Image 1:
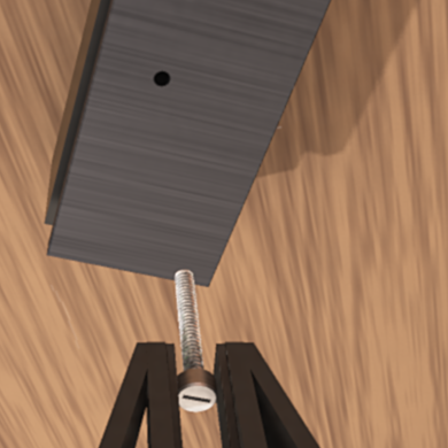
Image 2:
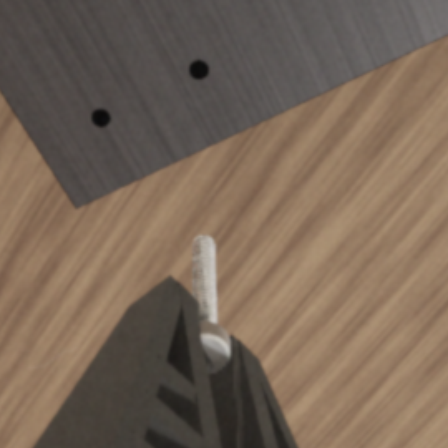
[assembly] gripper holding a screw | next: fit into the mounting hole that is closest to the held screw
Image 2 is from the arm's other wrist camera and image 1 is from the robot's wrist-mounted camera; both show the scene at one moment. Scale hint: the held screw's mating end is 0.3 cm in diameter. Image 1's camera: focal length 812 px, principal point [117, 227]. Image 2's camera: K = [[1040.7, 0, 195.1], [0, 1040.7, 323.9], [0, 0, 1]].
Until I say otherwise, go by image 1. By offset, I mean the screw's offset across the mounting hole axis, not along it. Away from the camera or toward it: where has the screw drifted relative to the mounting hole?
Away from it

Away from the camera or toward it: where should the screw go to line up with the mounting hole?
Toward it

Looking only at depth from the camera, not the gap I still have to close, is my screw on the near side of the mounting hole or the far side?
It's on the far side.
